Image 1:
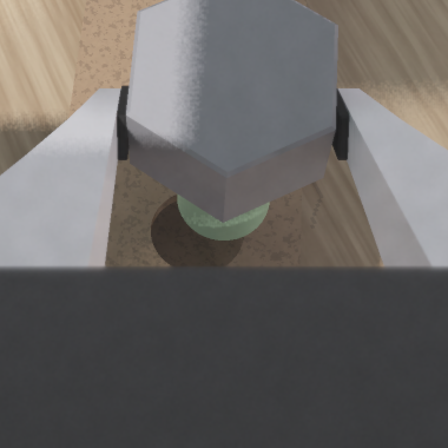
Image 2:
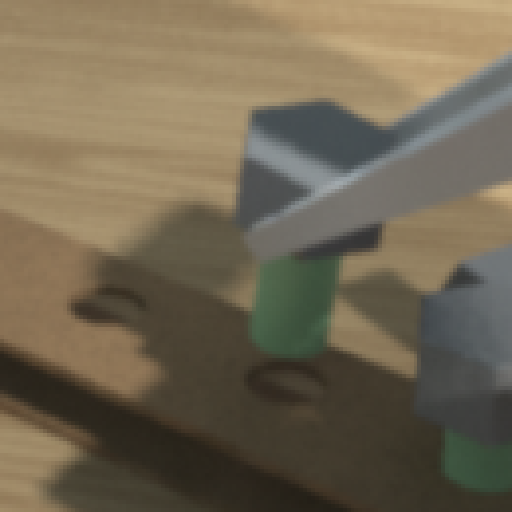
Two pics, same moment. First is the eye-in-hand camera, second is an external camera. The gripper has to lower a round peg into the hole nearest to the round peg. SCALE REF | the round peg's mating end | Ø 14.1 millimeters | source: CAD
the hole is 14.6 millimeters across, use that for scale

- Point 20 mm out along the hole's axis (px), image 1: (205, 165)
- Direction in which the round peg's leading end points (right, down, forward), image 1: [0.00, 0.46, 0.89]
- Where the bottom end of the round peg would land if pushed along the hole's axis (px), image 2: (286, 370)
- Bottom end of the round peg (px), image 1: (223, 197)
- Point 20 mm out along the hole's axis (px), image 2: (291, 285)
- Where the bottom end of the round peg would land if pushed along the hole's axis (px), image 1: (219, 220)

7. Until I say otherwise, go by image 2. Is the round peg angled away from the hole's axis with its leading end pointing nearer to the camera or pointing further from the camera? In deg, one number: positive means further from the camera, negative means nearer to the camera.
5.8

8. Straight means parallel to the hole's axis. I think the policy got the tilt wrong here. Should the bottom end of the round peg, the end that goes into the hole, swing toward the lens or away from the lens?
toward
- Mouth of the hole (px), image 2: (286, 382)
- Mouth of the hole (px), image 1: (197, 231)

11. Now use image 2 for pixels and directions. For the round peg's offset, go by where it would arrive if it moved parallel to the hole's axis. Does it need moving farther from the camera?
No.

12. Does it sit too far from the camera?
Yes.
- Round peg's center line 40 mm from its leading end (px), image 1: (233, 73)

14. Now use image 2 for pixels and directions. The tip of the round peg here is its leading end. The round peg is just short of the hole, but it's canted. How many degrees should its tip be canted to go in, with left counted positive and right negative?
-5.0°
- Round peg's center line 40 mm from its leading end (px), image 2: (319, 149)
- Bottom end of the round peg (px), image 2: (288, 334)
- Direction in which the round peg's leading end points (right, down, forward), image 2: [-0.08, 0.88, 0.47]

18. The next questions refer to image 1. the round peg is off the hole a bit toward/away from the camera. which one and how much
away, 2 mm
